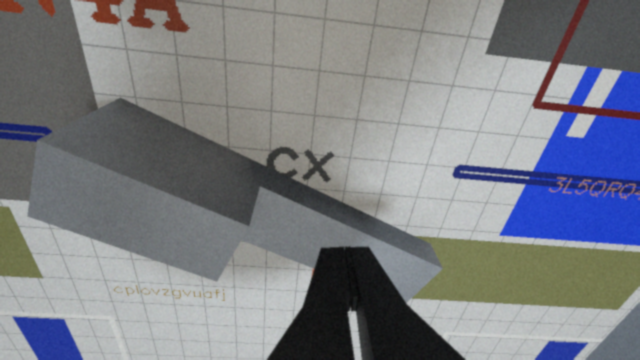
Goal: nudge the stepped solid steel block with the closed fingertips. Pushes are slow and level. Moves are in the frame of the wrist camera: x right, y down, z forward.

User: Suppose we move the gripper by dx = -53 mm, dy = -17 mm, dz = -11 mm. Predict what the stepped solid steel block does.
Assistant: It slides, and turns counterclockwise by about 10° (seen from above).
